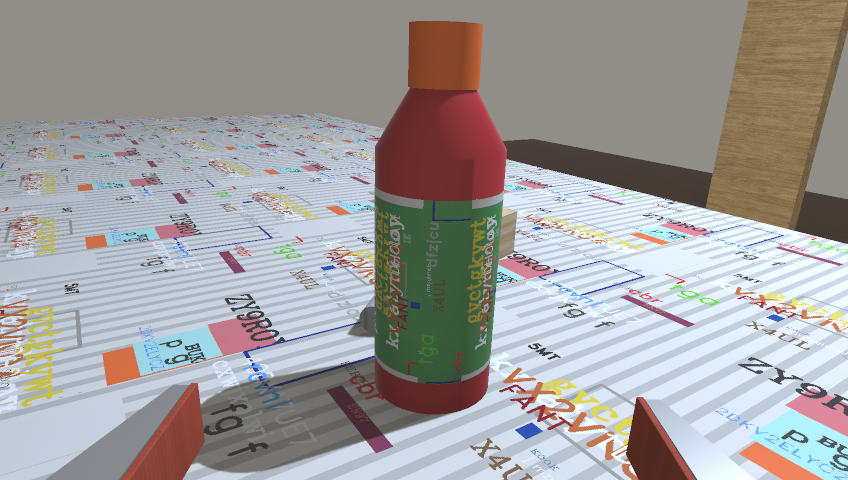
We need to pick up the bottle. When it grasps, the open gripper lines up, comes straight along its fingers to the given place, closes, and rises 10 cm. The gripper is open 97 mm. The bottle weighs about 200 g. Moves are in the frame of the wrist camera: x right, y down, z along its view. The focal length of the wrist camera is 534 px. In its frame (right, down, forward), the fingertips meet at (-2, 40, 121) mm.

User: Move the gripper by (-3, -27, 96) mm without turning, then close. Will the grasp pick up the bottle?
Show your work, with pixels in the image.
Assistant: Open fingertips: (293, 268) and (532, 275)
Their height above the table: 61 mm
Way in: clear.
The fingers overlap it by 10 mm from their tips.
They only catch its edge, so the first finger pushes it aside.
Answer: No

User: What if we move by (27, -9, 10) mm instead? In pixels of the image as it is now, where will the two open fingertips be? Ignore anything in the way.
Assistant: (329, 363) and (723, 375)
